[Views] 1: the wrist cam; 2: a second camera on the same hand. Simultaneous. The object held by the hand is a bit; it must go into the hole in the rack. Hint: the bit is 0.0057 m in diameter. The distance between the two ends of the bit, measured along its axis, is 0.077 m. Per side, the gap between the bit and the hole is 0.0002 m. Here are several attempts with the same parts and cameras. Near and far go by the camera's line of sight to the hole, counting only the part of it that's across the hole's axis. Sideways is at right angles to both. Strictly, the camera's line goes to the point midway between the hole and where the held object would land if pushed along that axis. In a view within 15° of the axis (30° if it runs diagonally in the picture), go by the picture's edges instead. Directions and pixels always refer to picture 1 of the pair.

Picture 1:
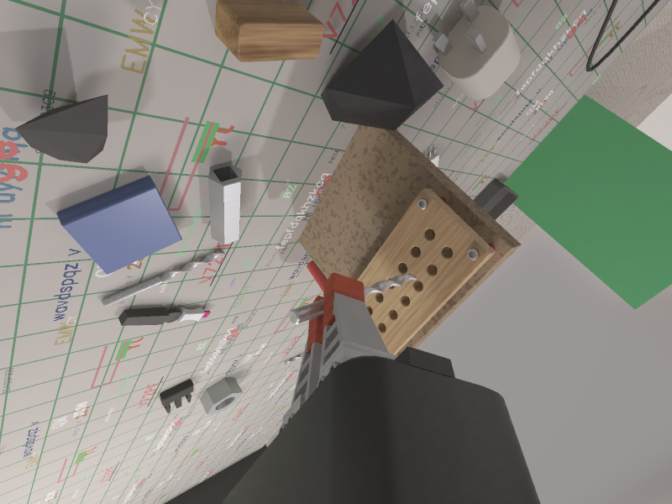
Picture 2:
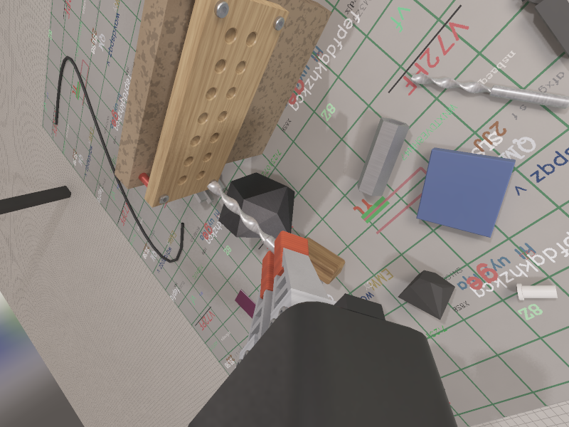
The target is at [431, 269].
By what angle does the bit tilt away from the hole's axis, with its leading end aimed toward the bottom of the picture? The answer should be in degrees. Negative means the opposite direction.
0.0
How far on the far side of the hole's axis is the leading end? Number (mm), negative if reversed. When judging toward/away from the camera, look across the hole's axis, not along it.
0

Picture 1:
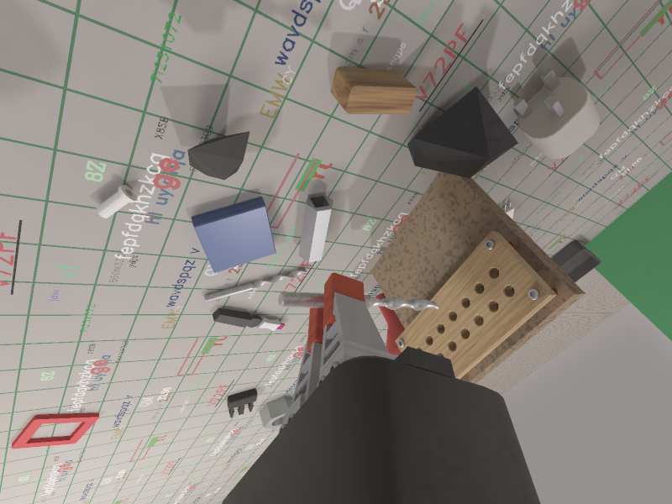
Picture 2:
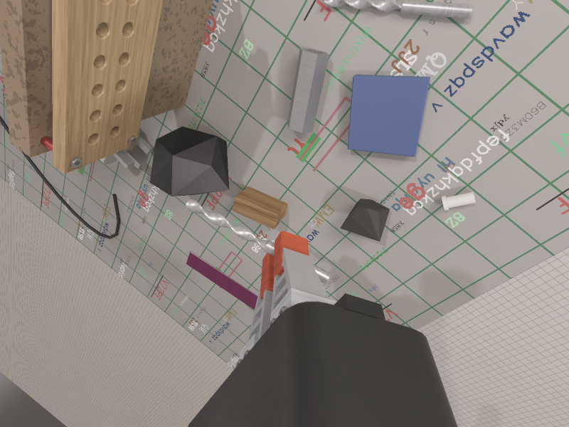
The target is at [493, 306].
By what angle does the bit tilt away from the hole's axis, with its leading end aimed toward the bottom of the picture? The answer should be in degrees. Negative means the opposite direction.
5.2
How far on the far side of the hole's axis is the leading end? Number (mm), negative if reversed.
-9

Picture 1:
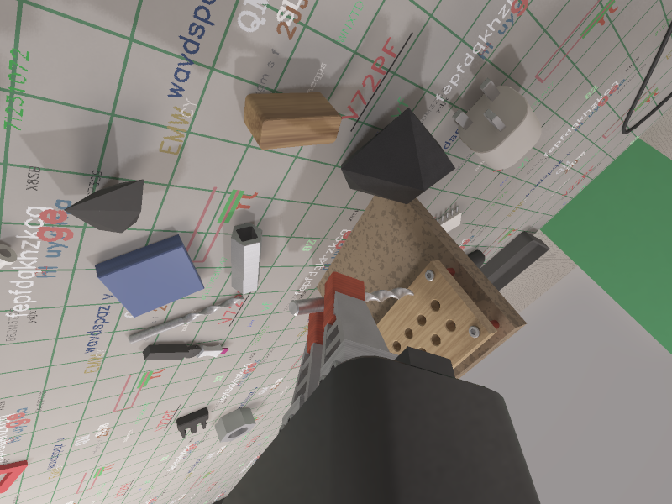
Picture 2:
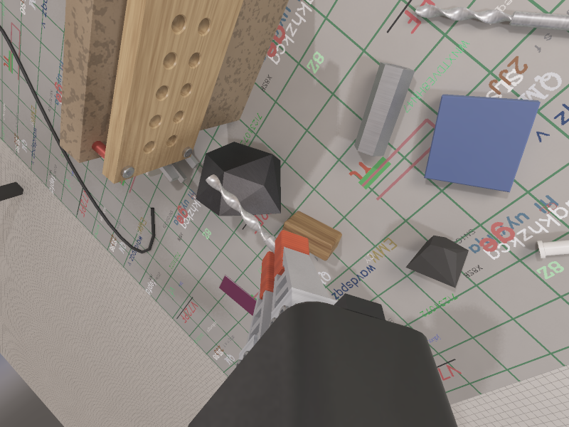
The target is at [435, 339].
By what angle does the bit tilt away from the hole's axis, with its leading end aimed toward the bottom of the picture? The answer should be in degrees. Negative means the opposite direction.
0.9
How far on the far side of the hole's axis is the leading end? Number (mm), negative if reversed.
-11

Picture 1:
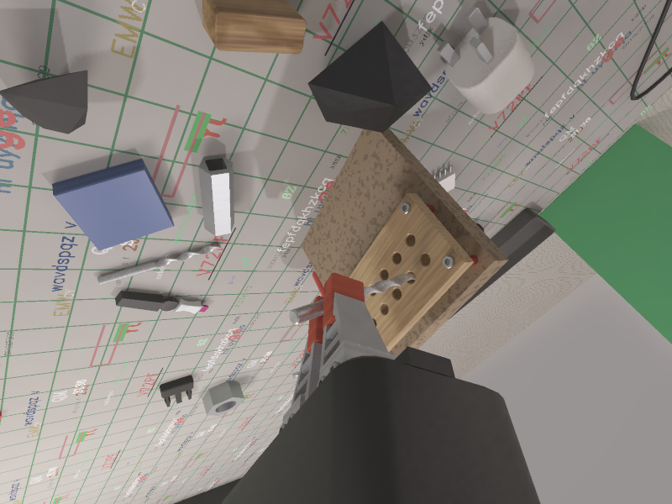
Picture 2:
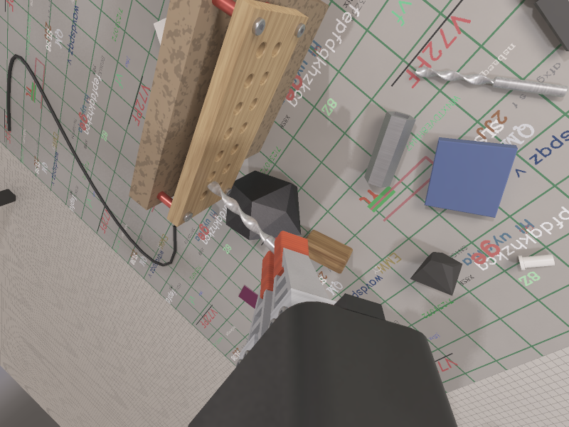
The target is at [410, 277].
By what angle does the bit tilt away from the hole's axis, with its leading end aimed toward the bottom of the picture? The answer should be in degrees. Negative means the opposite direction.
-7.7
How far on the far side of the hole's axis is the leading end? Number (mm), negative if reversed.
-3

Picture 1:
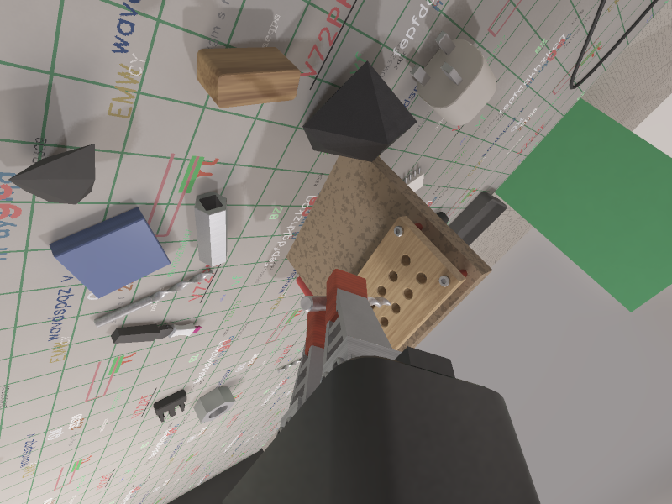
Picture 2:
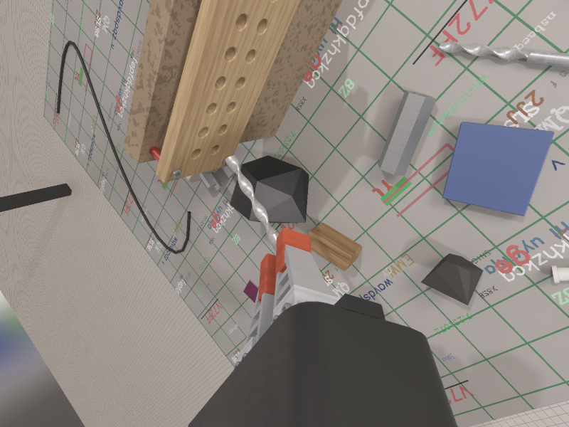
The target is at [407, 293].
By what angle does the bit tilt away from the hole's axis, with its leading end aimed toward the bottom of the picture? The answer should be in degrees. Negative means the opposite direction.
7.4
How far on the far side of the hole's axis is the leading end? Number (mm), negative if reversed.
0

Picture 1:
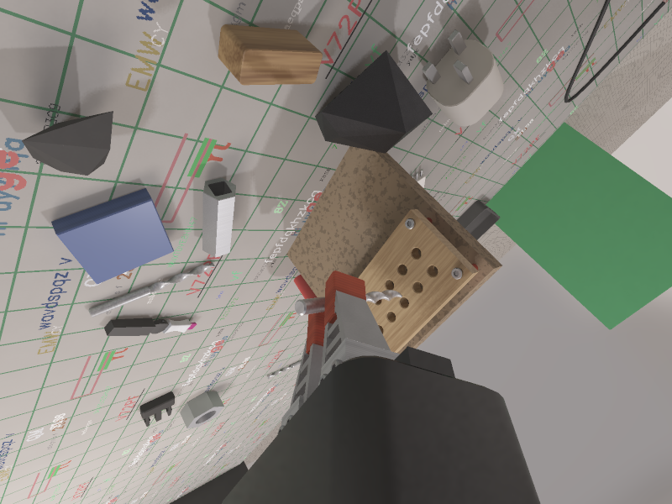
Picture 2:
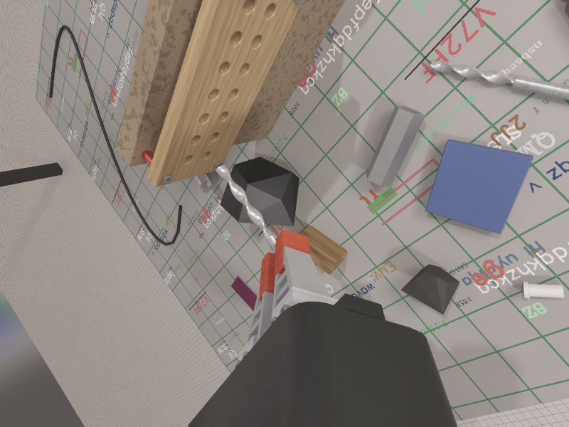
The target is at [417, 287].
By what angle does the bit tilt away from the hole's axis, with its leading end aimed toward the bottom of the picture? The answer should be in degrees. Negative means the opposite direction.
4.8
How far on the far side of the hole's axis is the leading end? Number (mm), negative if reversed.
0
